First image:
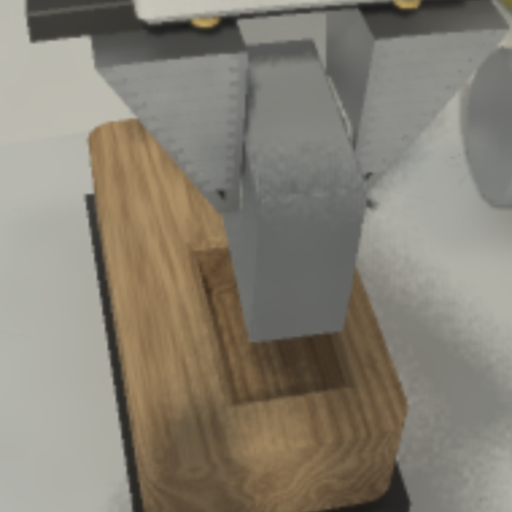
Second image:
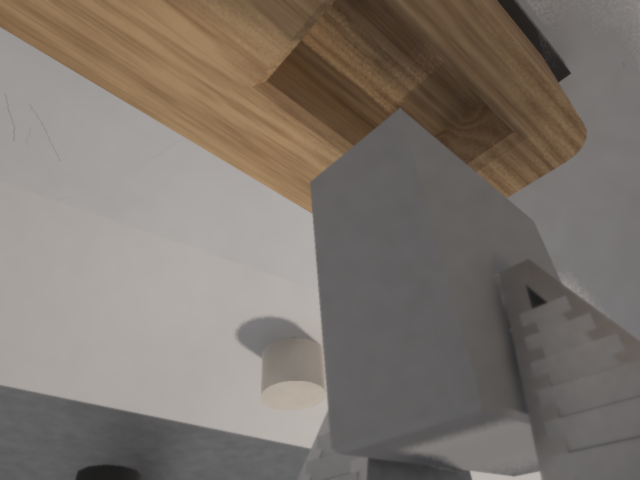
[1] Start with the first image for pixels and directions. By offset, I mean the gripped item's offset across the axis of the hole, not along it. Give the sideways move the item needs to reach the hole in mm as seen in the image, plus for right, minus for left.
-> -1.5 mm
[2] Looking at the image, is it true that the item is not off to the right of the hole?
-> No
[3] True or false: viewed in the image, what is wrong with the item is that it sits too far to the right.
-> True
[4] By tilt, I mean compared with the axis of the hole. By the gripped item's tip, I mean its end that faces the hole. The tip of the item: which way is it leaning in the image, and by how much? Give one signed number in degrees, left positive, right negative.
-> 2°
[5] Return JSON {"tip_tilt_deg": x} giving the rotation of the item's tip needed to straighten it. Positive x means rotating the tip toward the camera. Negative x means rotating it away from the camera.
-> {"tip_tilt_deg": 6}
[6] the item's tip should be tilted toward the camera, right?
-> yes
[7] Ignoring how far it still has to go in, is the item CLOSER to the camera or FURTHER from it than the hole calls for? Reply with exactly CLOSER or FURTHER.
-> CLOSER
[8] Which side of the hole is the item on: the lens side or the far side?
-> the lens side
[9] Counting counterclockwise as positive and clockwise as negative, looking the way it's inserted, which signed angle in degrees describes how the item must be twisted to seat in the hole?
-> 2°
